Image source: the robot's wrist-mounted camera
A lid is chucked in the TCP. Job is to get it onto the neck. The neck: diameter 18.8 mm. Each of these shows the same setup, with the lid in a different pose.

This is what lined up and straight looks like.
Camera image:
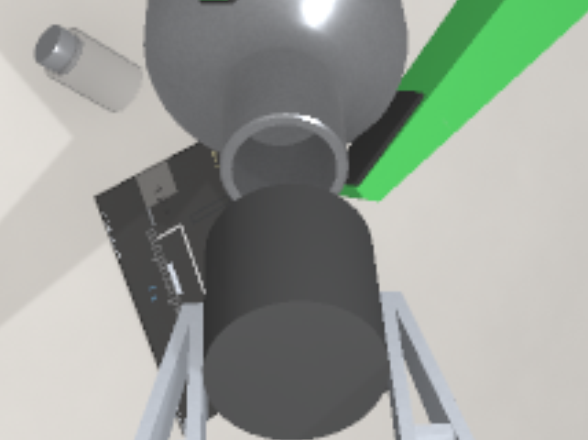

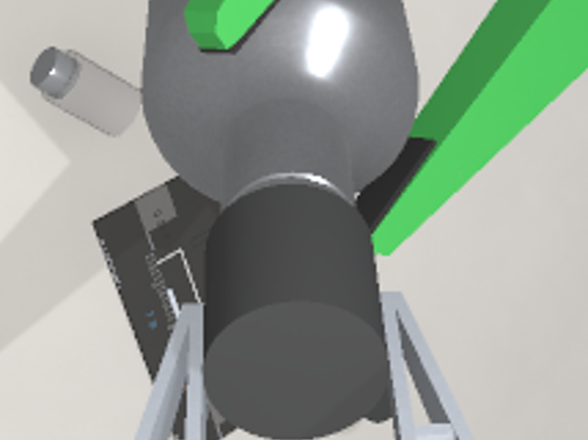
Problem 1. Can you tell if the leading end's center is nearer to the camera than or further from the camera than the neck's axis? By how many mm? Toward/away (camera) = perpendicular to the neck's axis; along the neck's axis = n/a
0.2 mm nearer
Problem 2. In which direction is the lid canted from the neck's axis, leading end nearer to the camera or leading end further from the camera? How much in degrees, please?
0°

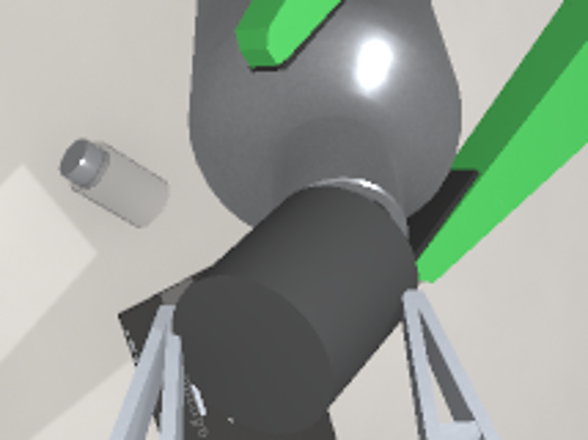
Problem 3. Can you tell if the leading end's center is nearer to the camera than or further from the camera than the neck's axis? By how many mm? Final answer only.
0.2 mm nearer

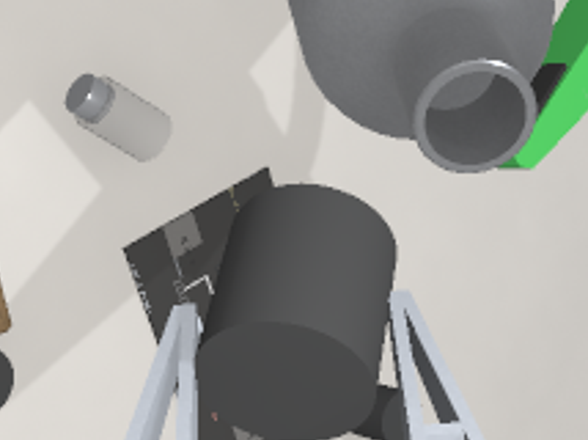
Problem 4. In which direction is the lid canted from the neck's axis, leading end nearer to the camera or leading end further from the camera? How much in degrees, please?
7° nearer

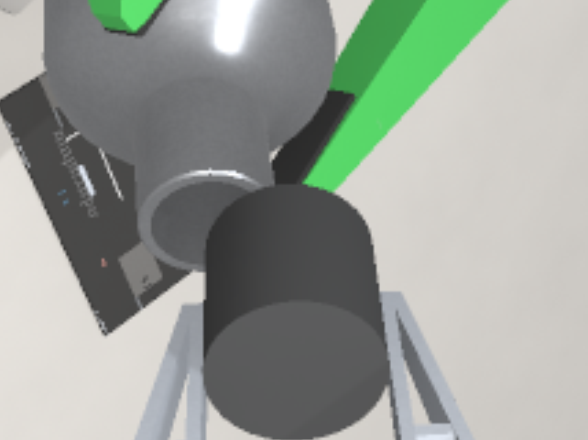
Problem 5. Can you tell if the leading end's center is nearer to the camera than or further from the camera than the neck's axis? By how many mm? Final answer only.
4.1 mm further
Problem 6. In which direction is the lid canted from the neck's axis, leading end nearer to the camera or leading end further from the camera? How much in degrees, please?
9° further

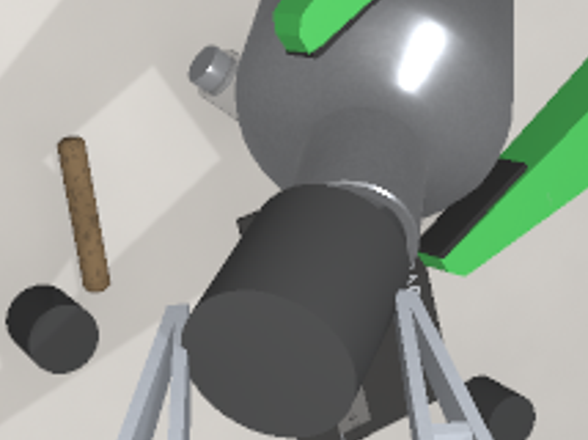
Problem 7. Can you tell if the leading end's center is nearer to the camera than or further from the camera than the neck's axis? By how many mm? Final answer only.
0.5 mm further
